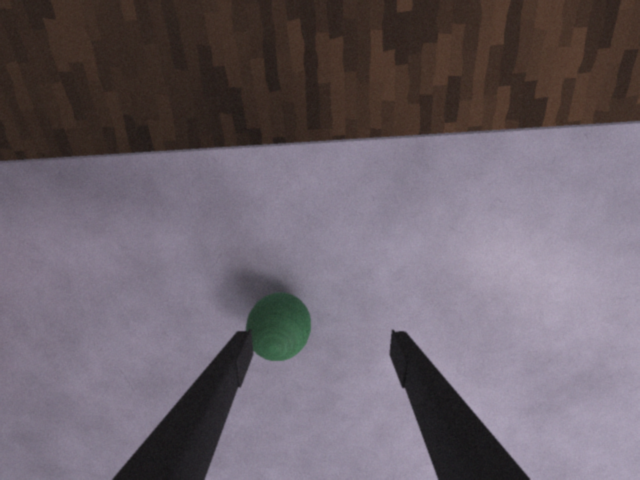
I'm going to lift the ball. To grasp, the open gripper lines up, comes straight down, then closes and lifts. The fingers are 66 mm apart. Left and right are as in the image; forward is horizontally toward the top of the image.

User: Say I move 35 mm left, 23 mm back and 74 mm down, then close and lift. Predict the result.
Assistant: It slips out as the fingers close.

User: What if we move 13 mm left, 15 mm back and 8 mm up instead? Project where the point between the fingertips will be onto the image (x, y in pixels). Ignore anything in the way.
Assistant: (293, 381)

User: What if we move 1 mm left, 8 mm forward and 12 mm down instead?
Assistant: (318, 311)
